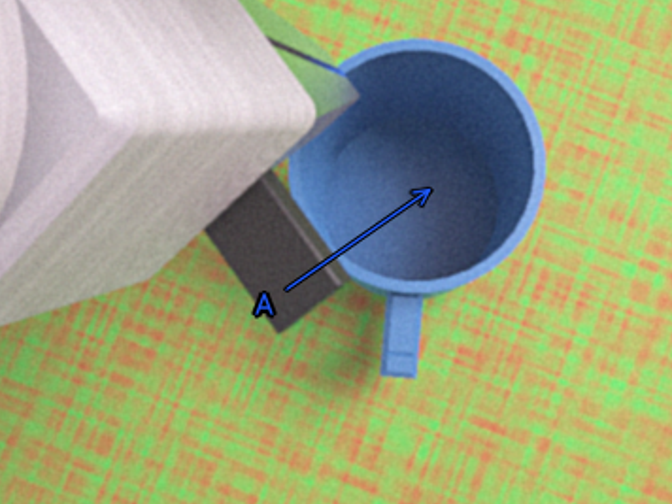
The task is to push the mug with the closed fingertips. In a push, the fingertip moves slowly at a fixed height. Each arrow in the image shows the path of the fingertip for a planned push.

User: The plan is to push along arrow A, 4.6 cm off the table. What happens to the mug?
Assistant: It slides along with almost no turn.
